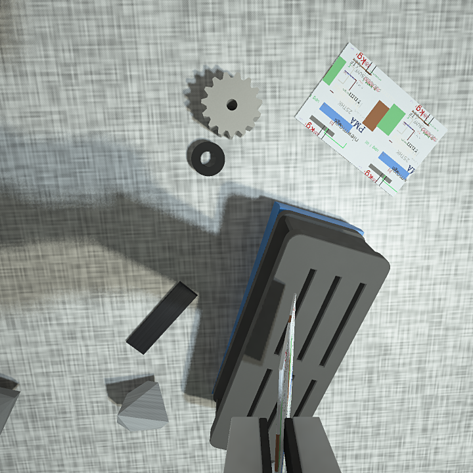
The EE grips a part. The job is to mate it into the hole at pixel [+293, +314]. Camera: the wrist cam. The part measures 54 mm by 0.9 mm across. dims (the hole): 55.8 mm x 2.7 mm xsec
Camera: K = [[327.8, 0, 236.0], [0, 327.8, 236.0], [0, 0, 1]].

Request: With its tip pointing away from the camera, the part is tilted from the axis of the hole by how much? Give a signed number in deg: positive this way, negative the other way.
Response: 21
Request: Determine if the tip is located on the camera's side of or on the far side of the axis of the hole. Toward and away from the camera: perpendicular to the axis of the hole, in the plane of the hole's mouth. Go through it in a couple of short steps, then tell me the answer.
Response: Tip at (292,346), hole at (293,314)
Gap along the axis ≈ 15.5 mm
Pushed straight in, it lands at (288,327)
Its miss has a component of 11.1 px away from the camera
Scale that way ≈ 1.56 px/mm
Offset = 11.1 / 1.56 = 7.1 mm
Final answer: Far side
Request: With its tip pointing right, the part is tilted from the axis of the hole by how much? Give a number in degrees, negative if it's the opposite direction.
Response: 7
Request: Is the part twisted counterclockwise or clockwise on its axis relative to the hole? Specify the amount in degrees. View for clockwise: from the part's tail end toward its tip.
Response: 17° counterclockwise
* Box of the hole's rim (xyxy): [273, 269, 315, 355]
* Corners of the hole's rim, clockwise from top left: (310,269), (315,270), (278,355), (273,354)
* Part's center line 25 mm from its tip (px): (289,368)
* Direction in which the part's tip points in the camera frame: [0.21, -0.04, 0.98]
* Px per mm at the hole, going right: 1.9
